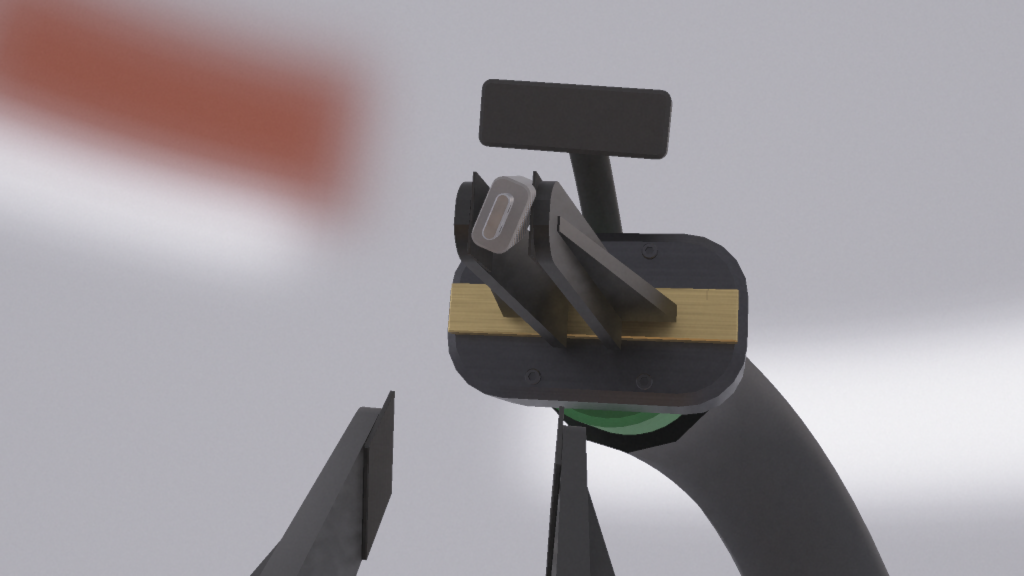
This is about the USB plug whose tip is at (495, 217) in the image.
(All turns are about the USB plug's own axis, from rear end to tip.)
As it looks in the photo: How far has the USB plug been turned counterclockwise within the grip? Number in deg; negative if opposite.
-23.3
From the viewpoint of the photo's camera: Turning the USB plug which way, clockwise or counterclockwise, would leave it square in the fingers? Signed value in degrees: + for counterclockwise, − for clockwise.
23.3
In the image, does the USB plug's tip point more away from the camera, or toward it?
Toward
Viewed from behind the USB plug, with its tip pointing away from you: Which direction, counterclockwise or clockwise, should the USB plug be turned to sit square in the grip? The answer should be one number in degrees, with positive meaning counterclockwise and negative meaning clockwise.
-23.3
